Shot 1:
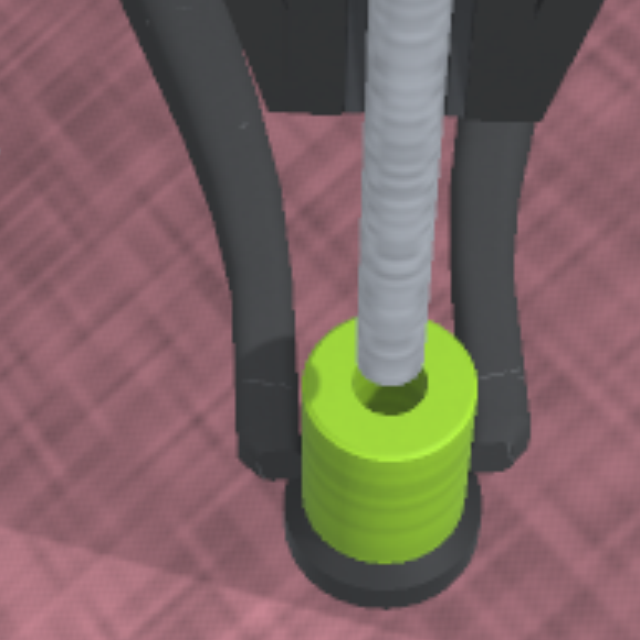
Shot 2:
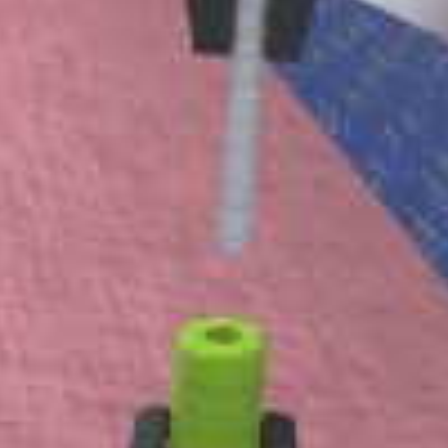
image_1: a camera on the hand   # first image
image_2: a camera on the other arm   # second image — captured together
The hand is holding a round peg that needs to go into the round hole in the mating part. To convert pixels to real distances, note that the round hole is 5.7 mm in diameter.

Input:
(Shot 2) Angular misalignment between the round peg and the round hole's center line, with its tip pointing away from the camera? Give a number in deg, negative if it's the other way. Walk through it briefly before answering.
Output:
If it were straight, the round peg would be seen about 71° from end-on
It's seen about 71° from end-on
Its tail end leans 71 - 71 = 0°
So: 0
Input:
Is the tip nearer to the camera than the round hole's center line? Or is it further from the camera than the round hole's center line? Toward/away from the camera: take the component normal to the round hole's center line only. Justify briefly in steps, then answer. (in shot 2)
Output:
Shot 2: tip at (233, 250), round hole at (222, 335)
Shot 1: tip at (389, 360), round hole at (390, 382)
Let g be the gap along the axis, d the offset away from shot 2's camera, and s the offset to the right in shot 2
s ≈ 0.6 mm
In shot 2 it looks 11.5 mm out along the axis: 0.92 g + 0.38 d = 11.5
In shot 1 it looks 1.6 mm out along the axis: 0.52 g - 0.85 d - 0.09 s = 1.6
Solving: g = 10.6 mm, d = 4.6 mm
So: further
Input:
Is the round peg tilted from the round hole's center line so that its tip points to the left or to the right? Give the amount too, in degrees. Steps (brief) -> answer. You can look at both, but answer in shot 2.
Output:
Tip at (233, 250)
30 mm back along its center line: (248, 50)
If it were straight, that would be at (248, 50)
The difference has a component of 0.0 px to the left
At about 6.42 px/mm, that's 0.0 / 6.42 = 0.0 mm
Its tail end leans asin(0.0 / 30) = 0° that way
So: 0 degrees
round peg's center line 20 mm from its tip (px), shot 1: (399, 193)
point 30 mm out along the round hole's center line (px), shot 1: (404, 140)
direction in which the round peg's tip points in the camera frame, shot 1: [-0.01, 0.44, 0.90]
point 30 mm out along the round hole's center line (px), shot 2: (238, 126)
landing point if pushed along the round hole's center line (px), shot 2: (227, 322)
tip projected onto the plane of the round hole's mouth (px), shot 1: (385, 435)
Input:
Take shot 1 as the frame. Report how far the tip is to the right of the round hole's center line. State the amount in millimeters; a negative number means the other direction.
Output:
-0.1
